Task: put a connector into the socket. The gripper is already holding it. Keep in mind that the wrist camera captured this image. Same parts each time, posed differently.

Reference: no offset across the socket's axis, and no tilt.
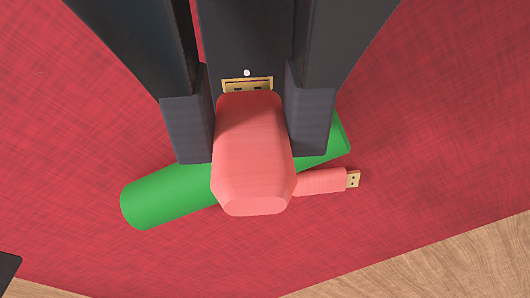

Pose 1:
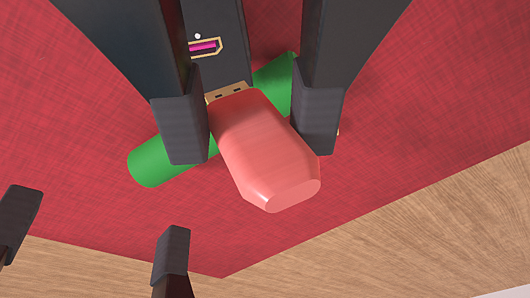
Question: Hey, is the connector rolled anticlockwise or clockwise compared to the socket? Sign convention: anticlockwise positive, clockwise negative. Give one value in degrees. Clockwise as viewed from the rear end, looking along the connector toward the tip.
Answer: -2

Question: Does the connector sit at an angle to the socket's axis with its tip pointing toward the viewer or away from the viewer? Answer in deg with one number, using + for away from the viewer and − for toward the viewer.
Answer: 10

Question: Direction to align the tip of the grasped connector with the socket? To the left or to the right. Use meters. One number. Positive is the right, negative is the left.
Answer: -0.0091
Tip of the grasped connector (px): (225, 92)
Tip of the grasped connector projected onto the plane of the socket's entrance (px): (225, 46)
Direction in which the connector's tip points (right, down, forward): [-0.38, -0.62, 0.69]

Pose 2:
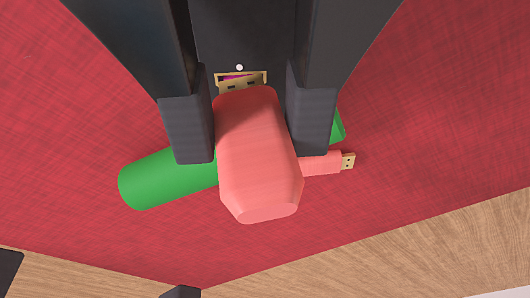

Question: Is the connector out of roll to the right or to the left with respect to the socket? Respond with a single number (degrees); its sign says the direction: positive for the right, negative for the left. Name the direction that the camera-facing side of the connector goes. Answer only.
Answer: -6

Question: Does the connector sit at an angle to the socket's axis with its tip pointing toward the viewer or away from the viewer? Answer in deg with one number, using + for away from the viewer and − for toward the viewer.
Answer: 0

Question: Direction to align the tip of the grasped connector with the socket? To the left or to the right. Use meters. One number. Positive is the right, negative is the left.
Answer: 0.0000
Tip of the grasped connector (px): (240, 82)
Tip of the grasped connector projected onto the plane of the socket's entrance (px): (240, 81)
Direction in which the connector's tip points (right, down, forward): [-0.16, -0.76, 0.63]

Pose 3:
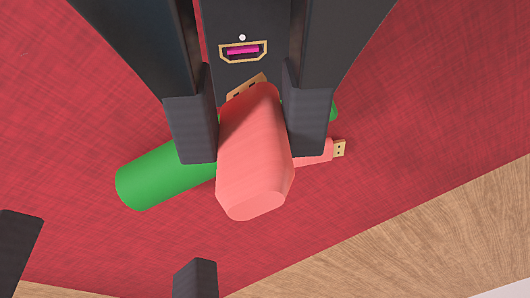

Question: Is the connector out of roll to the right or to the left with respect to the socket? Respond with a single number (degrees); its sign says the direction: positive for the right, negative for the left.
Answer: -32

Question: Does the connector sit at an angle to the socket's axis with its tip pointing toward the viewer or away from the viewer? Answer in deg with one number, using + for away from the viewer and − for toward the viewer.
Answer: 3

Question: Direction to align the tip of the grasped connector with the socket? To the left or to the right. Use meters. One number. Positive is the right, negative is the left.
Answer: 0.0015
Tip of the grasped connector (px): (247, 87)
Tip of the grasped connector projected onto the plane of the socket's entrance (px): (242, 67)
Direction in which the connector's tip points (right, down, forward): [-0.06, -0.70, 0.71]

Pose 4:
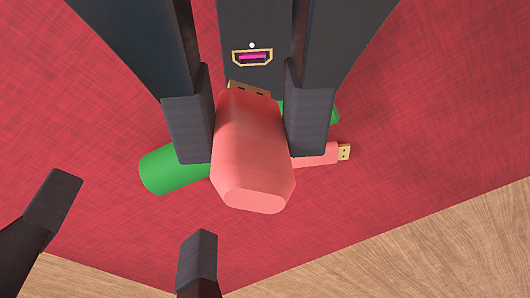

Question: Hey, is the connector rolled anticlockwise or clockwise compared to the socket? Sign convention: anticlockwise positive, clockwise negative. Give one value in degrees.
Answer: -22

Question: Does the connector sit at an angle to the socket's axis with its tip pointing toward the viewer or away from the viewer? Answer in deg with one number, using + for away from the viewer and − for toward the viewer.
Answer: 3

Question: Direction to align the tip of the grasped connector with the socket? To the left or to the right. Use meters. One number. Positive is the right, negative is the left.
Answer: 0.0027
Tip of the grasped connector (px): (248, 90)
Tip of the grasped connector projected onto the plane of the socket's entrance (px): (245, 52)
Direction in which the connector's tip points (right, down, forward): [-0.06, -0.65, 0.75]

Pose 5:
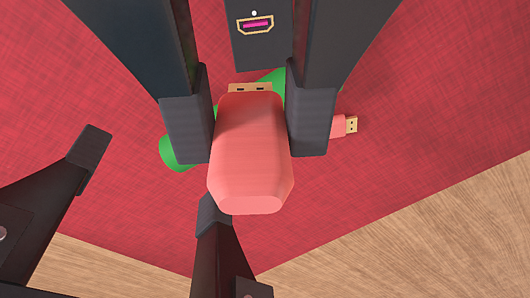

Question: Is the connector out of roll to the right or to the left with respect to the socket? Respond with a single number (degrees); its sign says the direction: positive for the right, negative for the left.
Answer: 4

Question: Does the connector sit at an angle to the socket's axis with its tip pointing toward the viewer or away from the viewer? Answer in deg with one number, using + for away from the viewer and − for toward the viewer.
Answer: 0

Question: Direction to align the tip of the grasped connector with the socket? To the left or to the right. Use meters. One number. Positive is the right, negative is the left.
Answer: 0.0041
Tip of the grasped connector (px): (250, 88)
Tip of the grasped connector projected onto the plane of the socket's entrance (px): (246, 30)
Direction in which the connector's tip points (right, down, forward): [-0.02, -0.69, 0.73]
